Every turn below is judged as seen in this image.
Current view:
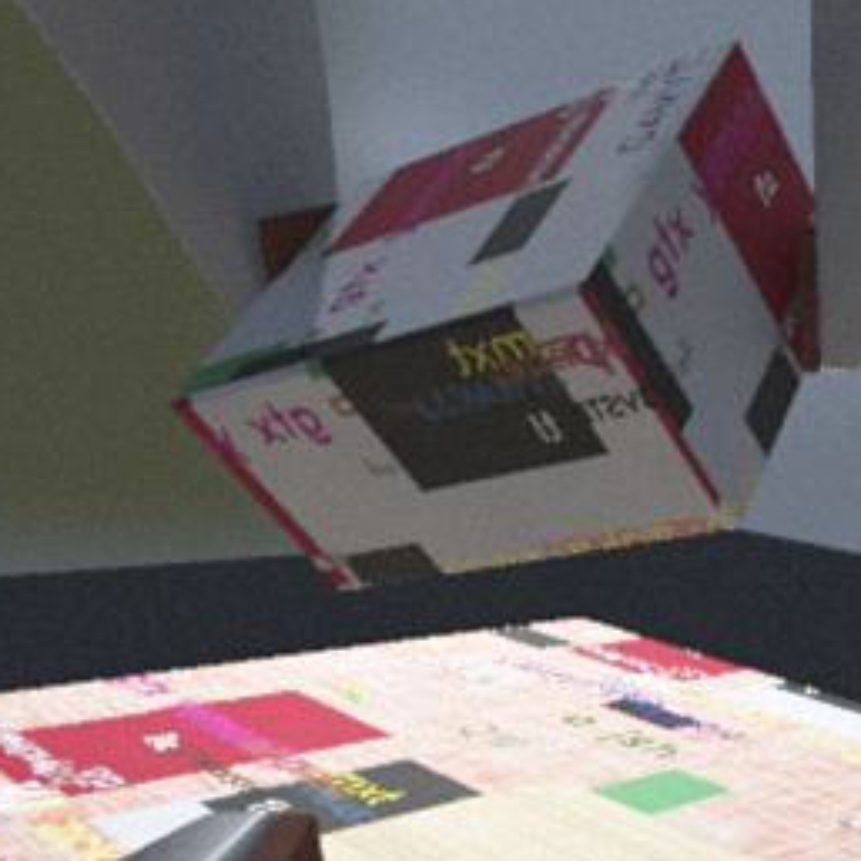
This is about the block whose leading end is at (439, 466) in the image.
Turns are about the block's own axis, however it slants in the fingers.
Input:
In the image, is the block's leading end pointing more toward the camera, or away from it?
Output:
toward
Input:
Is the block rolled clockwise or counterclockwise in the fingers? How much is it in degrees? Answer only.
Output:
counterclockwise, 19.2°
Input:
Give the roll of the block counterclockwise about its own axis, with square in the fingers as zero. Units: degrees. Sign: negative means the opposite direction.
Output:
+19.2
